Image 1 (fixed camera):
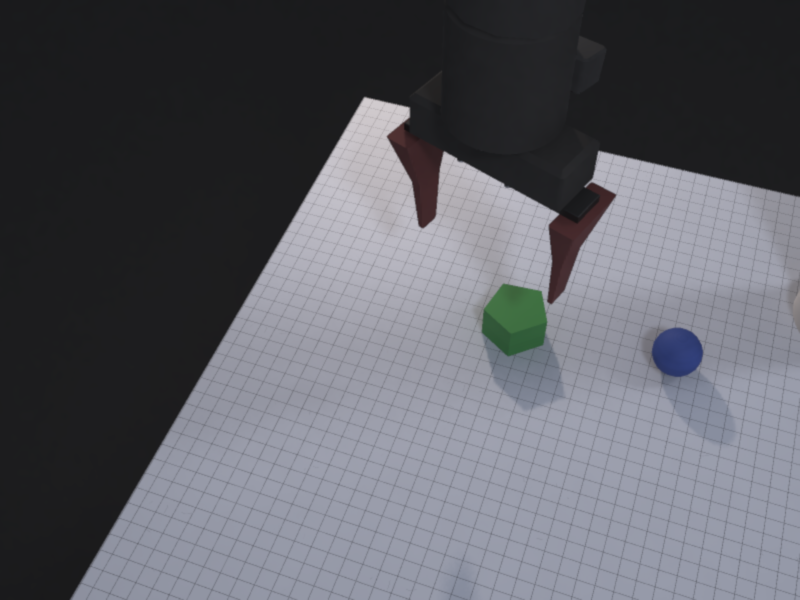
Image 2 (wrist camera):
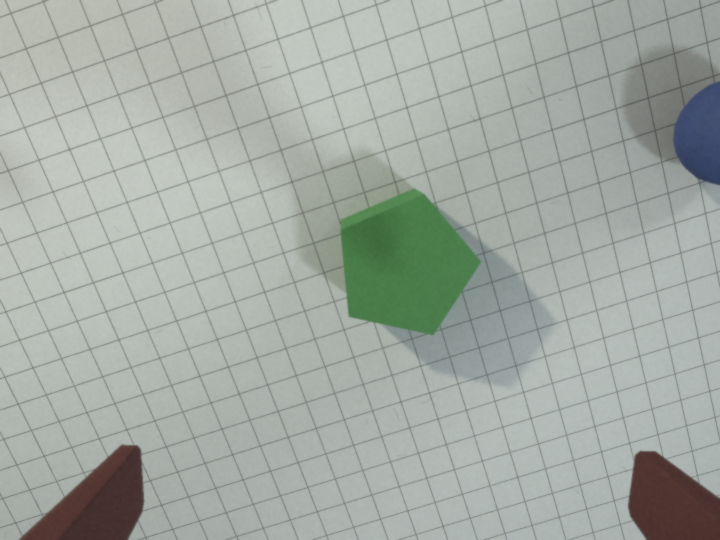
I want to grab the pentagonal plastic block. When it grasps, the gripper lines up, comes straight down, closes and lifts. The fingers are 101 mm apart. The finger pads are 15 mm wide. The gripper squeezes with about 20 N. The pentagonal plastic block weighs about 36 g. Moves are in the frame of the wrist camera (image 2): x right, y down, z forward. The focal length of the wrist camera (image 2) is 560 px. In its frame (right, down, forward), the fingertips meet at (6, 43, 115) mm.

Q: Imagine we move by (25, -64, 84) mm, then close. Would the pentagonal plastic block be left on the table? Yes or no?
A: No

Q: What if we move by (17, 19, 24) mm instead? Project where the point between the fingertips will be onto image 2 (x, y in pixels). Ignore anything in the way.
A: (453, 519)

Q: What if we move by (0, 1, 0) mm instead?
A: (389, 485)

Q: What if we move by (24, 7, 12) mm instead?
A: (491, 490)

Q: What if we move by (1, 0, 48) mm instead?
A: (383, 417)

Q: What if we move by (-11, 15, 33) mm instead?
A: (341, 488)

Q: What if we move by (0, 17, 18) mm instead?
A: (385, 523)
